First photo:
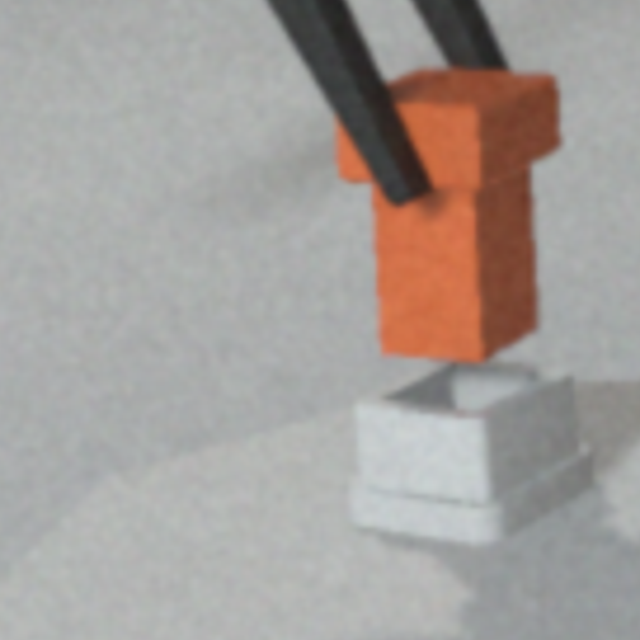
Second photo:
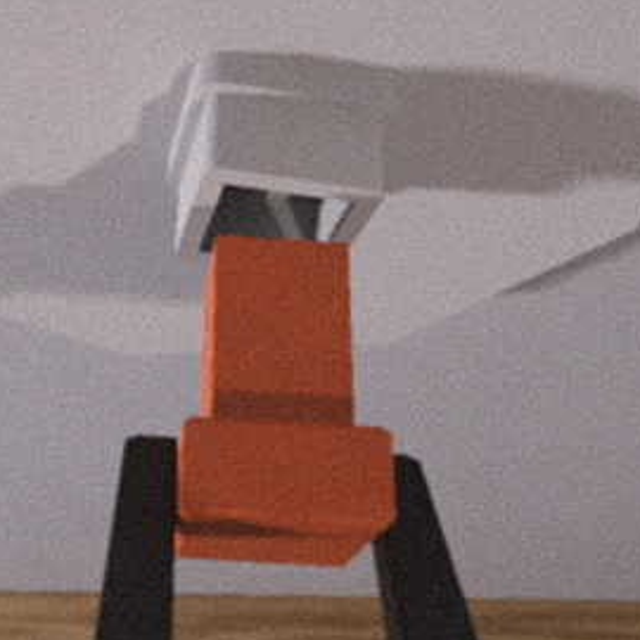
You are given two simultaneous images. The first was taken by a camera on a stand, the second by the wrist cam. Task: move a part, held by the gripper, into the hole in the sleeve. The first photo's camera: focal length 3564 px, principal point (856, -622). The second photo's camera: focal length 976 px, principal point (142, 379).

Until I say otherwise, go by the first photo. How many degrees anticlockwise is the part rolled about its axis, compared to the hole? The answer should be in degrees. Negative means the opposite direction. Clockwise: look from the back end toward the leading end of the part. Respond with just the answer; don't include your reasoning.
7
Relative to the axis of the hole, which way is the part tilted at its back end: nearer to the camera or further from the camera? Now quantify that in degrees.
further, 1 degree
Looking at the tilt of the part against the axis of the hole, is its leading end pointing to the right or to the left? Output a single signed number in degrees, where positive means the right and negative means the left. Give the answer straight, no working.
-1
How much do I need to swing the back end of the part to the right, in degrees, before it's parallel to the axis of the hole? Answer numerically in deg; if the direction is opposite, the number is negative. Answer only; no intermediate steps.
-1
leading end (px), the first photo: (461, 342)
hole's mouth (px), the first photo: (464, 386)
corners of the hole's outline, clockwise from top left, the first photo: (379, 399), (452, 362), (547, 374), (476, 411)
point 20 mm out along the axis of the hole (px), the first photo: (454, 257)
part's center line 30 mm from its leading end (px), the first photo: (450, 148)
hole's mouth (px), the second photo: (272, 228)
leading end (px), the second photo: (272, 269)
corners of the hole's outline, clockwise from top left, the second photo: (224, 183), (355, 202), (315, 267), (197, 251)
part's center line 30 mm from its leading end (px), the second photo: (272, 472)
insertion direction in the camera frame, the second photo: [0.07, -0.92, 0.39]
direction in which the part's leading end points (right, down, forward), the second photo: [0.05, -0.93, 0.37]
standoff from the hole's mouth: 7 mm
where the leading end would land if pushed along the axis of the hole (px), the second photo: (273, 228)
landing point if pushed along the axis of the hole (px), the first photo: (464, 386)
